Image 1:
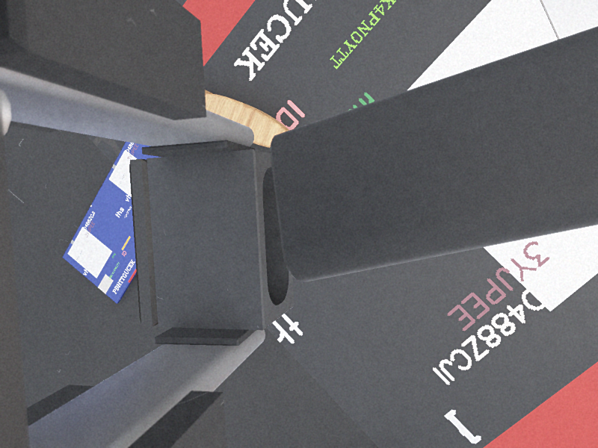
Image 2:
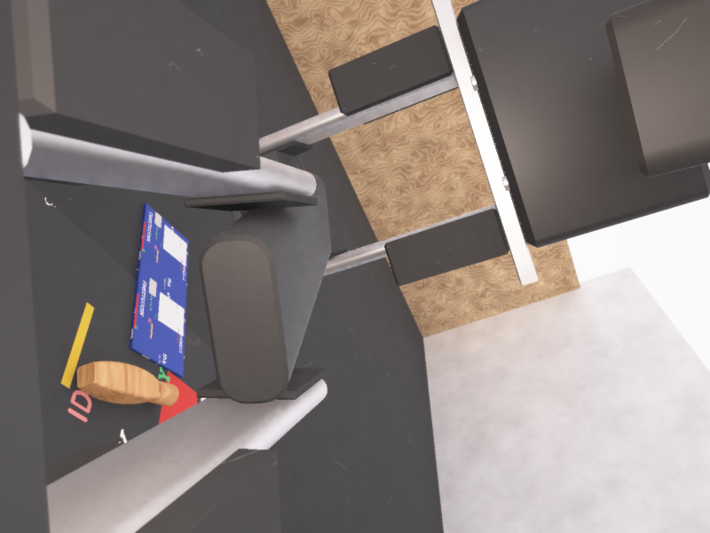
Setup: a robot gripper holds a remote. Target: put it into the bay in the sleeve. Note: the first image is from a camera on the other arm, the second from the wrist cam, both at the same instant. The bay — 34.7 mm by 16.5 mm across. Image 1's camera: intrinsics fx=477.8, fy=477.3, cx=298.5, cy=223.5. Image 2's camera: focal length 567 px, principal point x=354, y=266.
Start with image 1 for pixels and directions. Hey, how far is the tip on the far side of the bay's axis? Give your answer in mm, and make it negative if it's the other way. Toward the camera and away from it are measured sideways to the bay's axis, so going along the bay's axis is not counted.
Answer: -19.5

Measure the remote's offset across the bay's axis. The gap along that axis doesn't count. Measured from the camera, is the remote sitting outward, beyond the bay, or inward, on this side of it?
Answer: Inward

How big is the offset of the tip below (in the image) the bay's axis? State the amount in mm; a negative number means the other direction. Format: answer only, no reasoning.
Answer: -6.3

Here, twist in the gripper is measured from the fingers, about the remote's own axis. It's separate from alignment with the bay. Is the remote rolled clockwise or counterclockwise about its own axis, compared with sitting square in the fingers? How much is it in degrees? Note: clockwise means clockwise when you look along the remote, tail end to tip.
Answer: counterclockwise, 1°

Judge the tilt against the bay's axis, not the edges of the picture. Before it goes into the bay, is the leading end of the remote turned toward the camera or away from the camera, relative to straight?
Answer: away

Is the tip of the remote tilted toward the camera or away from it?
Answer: away

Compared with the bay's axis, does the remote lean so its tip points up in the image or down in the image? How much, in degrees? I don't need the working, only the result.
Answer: down, 11°

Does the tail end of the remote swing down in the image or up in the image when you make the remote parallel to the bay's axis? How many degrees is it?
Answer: down, 11°

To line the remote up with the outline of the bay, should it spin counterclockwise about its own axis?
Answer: yes

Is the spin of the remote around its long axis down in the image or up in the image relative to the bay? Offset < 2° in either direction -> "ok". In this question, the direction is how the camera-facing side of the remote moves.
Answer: up
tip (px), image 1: x=289, y=207
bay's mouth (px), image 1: x=276, y=236
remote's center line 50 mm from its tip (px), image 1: x=554, y=137
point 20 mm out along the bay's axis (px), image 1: x=354, y=233
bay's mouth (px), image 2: x=263, y=215
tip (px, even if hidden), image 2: x=309, y=218
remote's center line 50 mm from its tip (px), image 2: x=288, y=253
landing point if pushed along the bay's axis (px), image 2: x=317, y=218
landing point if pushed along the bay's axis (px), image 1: x=245, y=209
